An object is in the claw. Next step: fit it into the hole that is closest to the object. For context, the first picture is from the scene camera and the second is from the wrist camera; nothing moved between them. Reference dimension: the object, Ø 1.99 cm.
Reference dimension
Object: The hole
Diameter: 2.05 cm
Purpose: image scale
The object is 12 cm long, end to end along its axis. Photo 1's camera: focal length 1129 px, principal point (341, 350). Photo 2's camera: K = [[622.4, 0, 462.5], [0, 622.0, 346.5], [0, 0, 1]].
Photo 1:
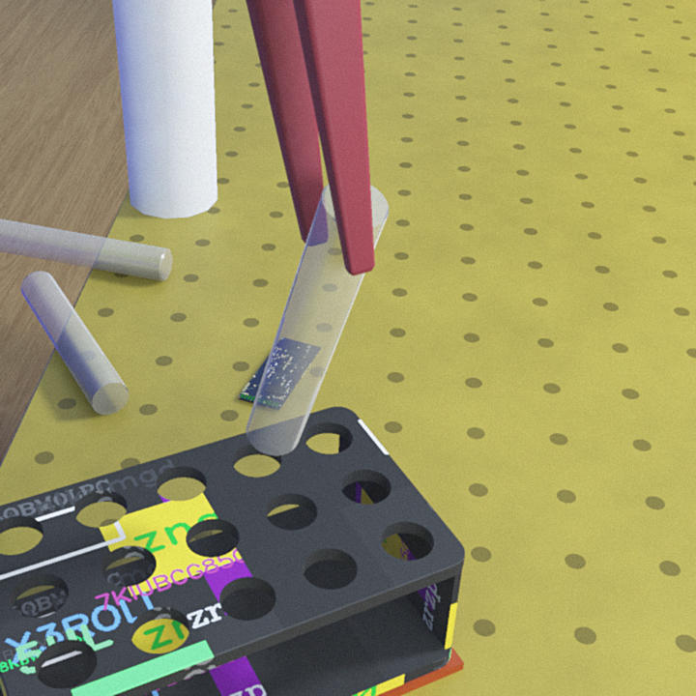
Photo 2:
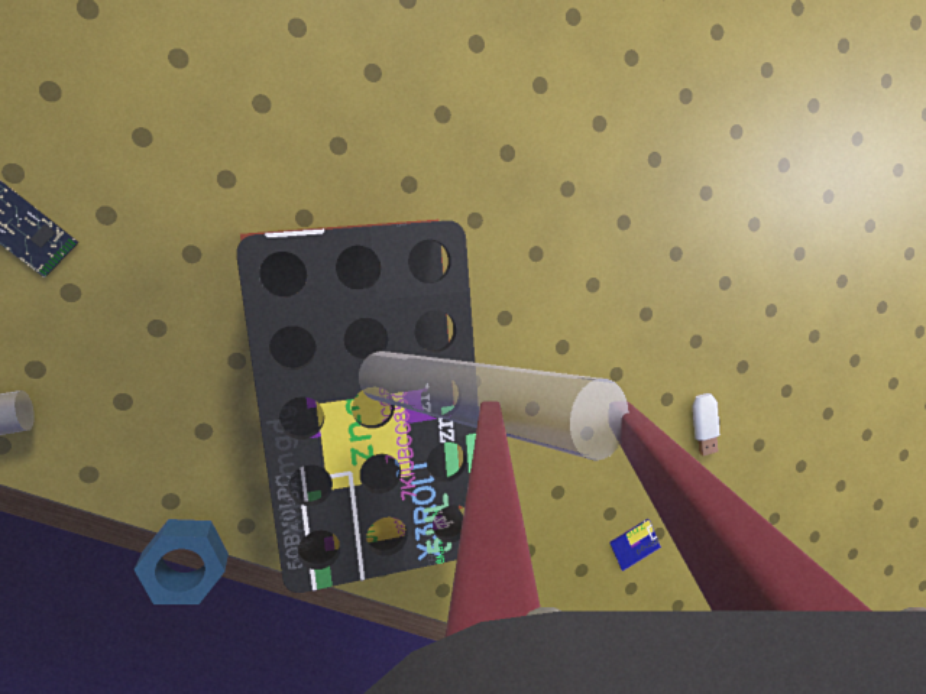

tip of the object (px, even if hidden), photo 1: (272, 434)
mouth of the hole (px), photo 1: (291, 511)
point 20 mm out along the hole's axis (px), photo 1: (292, 473)
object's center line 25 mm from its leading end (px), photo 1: (286, 394)
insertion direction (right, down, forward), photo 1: [-0.04, 0.81, 0.59]
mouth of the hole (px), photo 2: (366, 339)
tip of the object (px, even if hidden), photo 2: (380, 375)
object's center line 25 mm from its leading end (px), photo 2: (410, 381)
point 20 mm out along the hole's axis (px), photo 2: (371, 346)
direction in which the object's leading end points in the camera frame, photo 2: [-0.55, -0.05, 0.83]
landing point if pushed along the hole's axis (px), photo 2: (367, 357)
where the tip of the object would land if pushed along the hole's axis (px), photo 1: (272, 517)

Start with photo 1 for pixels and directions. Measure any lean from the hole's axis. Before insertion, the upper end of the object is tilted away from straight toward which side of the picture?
Right

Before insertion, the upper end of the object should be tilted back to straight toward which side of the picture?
Left

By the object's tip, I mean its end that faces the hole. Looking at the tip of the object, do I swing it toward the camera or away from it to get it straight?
Toward

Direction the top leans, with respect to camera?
Toward the camera.

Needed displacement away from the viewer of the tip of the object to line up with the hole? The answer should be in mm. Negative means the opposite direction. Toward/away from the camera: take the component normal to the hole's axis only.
+3.5

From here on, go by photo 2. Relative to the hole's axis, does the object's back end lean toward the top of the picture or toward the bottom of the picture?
up

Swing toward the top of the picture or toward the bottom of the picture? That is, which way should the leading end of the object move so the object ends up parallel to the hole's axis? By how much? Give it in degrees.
5 degrees up

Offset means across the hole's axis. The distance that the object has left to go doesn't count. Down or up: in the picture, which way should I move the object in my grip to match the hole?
up

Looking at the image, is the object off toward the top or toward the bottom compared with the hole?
It's off toward the bottom of the image.
